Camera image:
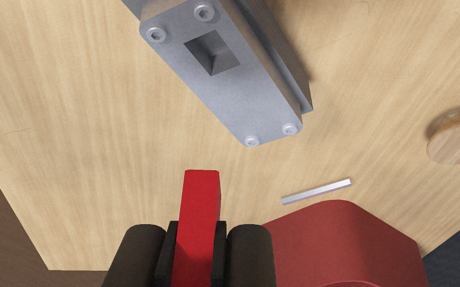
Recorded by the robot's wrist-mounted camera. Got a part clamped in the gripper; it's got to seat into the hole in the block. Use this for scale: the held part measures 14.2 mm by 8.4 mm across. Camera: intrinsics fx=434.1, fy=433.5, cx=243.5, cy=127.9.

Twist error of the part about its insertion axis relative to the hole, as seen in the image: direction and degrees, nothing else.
clockwise 27°
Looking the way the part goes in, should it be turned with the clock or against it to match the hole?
Against it
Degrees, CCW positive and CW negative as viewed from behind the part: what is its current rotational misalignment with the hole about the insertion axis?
-27°
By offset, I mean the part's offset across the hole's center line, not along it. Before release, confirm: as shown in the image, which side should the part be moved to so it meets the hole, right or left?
Right
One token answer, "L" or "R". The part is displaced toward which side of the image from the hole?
L
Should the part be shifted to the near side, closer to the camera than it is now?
No
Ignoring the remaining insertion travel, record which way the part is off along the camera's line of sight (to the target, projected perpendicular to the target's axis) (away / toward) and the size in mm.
Toward, 4 mm
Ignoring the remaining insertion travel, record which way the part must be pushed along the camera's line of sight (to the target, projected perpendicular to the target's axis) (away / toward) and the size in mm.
Away, 4 mm
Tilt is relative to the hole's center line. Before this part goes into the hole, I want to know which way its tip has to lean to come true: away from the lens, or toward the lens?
Away from the lens
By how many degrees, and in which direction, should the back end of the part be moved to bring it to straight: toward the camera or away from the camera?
3°, toward the camera
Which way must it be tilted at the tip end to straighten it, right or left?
left
